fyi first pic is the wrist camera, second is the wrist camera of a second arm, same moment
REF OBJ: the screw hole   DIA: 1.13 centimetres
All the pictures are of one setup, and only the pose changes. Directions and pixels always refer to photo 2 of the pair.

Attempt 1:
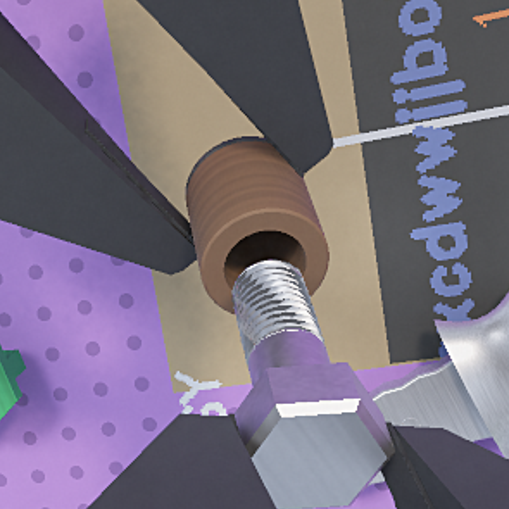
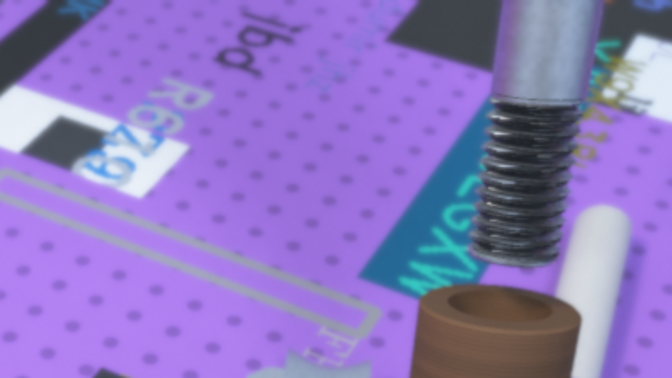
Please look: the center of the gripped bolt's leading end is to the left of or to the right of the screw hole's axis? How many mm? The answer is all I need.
Right, 0.5 mm
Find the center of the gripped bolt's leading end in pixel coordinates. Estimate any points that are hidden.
(512, 256)
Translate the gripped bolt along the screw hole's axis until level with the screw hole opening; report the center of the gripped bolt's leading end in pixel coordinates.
(504, 305)
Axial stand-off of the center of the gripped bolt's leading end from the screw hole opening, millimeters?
5.7 mm

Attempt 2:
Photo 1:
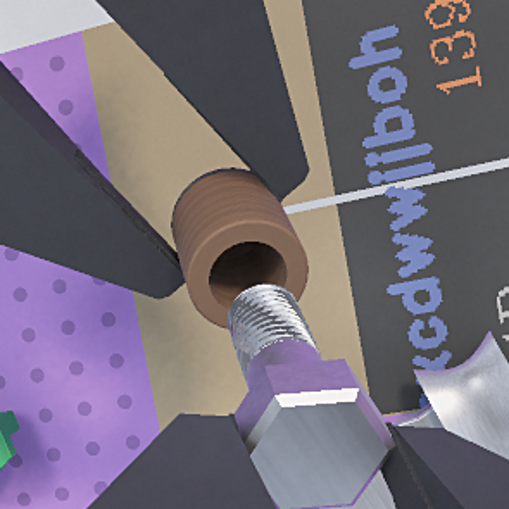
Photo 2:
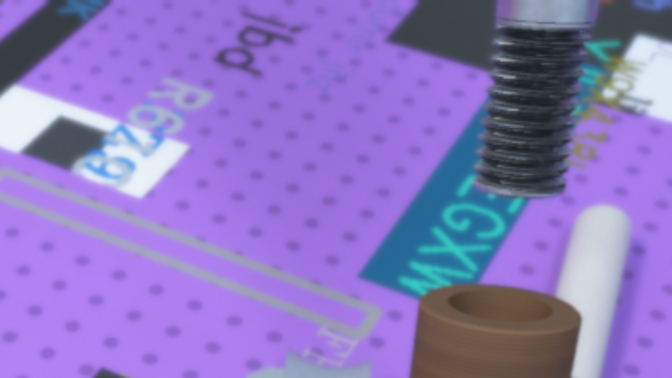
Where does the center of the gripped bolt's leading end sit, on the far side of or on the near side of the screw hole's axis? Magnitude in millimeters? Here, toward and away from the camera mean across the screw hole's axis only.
0.0 mm
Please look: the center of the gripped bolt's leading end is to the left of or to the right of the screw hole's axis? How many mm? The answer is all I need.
0.0 mm
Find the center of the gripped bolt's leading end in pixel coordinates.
(518, 189)
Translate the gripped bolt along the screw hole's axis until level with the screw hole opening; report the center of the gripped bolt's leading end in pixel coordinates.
(499, 305)
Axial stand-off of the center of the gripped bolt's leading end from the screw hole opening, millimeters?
13.0 mm

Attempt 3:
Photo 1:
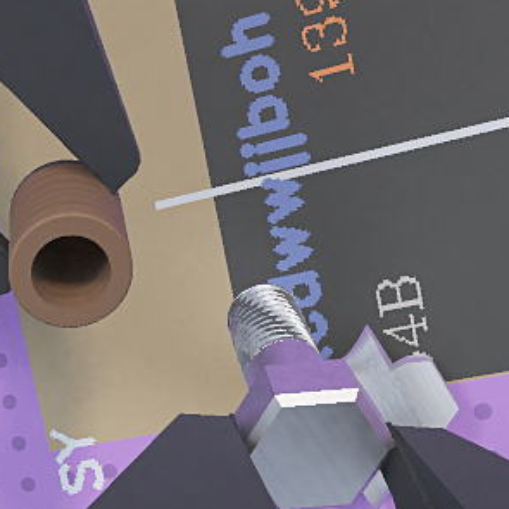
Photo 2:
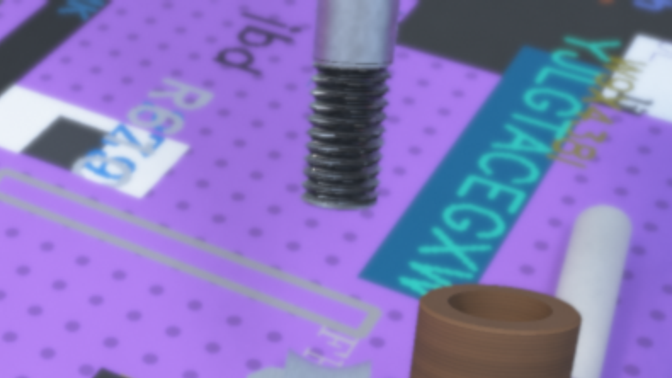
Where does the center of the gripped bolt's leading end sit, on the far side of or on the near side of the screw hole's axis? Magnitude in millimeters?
Far side, 17.5 mm
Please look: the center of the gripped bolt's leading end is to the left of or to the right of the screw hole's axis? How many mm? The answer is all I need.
Left, 19.9 mm
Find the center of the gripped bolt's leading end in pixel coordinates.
(338, 202)
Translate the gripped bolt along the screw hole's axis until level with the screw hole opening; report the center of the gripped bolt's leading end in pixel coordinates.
(333, 250)
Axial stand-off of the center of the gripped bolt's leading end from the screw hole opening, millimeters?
6.1 mm

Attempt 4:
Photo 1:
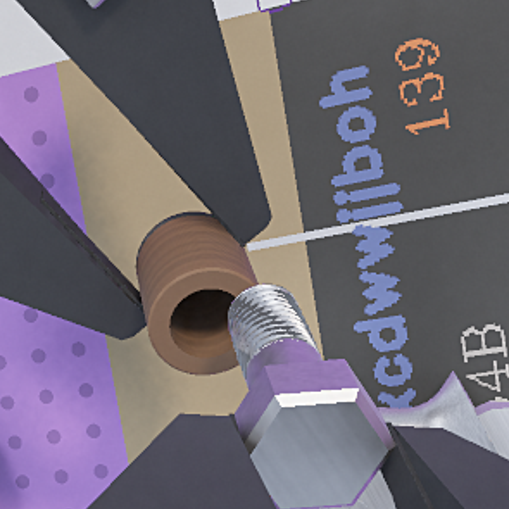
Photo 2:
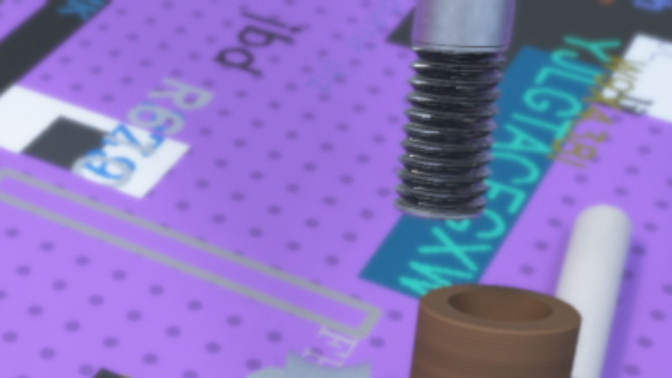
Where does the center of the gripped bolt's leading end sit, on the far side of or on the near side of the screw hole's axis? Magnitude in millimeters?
Near side, 2.9 mm
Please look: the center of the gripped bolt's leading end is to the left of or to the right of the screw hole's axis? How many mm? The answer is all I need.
Left, 7.9 mm
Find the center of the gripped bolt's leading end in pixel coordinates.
(437, 210)
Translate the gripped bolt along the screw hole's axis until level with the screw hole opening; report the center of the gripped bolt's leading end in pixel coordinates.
(425, 305)
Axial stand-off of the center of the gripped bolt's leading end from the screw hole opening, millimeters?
10.7 mm
